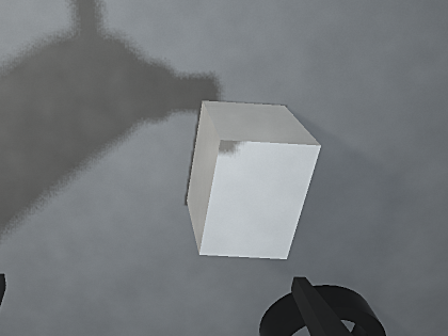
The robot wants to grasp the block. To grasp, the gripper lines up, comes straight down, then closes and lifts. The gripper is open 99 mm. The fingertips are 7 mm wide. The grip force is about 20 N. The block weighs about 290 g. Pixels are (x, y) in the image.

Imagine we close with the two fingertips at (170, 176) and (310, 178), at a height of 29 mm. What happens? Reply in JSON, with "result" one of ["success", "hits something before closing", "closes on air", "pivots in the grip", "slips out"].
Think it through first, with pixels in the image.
Way in: clear.
The fingers overlap it by 31 mm from their tips.
Width at the pads: 60 mm
Once gripped, the pads press on it head-on.
Weight: about 290 g
Center of mass: (243, 177), 1 mm horizontally from the middle of where it's gripped
The pads can hold that.
Answer: {"result": "success"}
